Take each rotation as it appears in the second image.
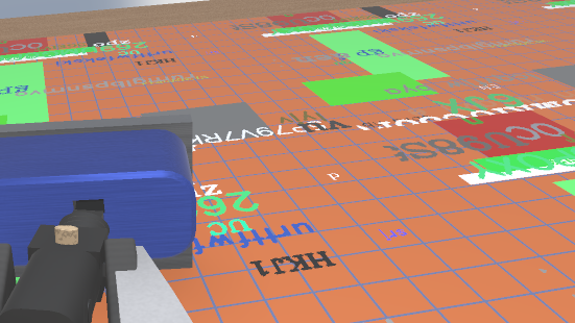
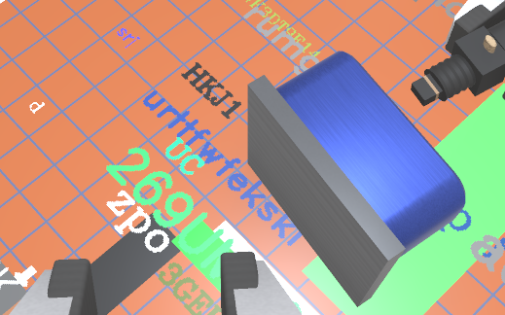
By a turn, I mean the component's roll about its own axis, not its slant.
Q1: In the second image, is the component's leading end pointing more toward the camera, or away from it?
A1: toward
